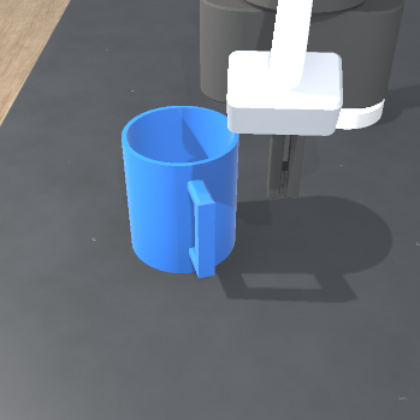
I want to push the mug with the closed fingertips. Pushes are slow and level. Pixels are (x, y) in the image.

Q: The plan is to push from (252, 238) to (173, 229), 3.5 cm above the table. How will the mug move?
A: It slides, and turns clockwise by about 40° (seen from above).
